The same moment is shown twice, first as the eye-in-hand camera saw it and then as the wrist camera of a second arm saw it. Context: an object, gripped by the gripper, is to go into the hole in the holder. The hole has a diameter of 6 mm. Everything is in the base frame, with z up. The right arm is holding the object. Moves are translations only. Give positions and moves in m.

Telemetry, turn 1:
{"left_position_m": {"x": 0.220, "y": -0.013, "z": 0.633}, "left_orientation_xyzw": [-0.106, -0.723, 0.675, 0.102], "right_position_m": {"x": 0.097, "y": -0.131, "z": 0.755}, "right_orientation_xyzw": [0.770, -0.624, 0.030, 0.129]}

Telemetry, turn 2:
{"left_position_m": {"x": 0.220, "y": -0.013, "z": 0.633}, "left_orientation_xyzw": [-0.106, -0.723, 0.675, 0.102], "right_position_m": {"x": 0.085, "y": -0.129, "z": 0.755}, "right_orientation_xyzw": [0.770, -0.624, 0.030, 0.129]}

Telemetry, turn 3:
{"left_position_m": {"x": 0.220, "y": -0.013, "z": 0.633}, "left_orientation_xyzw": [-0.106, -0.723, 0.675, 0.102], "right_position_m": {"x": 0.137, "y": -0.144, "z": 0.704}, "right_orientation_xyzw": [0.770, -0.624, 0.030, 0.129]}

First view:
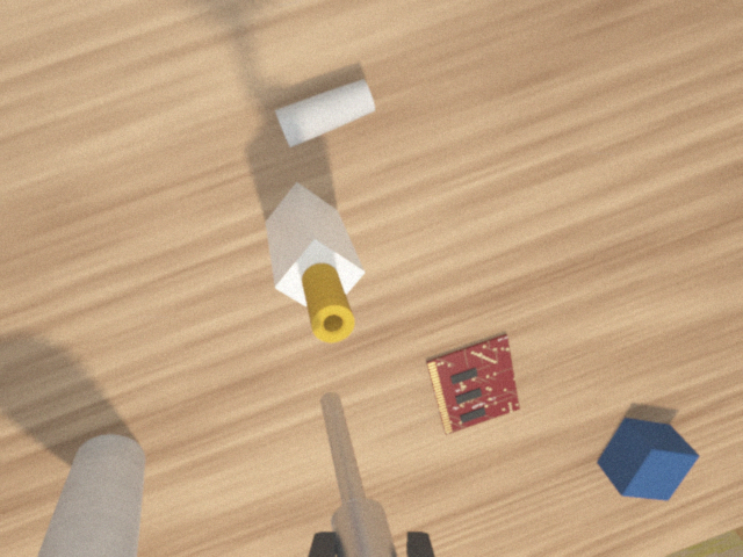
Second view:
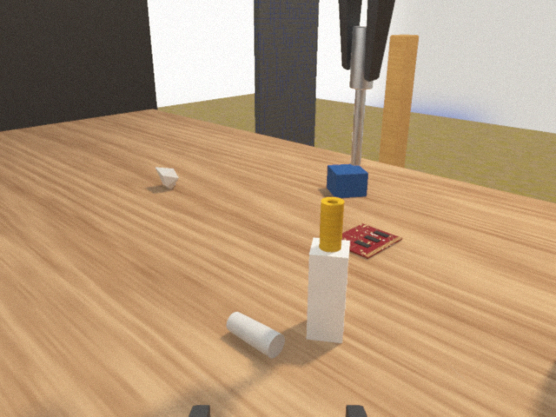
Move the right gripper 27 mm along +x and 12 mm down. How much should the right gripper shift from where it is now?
{"x": 0.027, "y": 0.000, "z": -0.012}
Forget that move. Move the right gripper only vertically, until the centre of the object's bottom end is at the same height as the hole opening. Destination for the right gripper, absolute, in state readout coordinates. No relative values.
{"x": 0.137, "y": -0.144, "z": 0.683}
